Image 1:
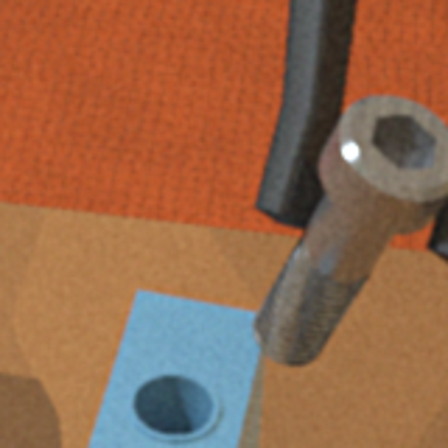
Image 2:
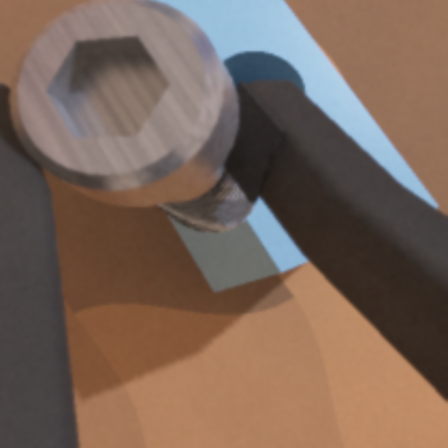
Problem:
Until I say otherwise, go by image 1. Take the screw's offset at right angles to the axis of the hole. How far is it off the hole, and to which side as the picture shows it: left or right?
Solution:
28.8 mm to the right

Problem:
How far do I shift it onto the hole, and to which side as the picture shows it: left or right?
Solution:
28.8 mm to the left

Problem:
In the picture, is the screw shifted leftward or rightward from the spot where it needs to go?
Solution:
It's shifted rightward.

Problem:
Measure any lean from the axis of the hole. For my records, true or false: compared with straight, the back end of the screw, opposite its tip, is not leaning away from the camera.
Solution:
True

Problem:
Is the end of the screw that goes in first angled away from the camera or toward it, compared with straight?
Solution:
away

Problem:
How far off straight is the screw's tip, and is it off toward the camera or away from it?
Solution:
11°, away from the camera

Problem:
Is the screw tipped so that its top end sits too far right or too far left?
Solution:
right

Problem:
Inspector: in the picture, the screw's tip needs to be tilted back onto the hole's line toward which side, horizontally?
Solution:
Right

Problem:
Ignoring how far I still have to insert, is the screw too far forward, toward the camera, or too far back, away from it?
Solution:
It's too far back.

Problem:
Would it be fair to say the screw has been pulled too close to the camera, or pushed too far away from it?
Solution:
pushed

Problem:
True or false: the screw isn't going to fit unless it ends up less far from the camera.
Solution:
True
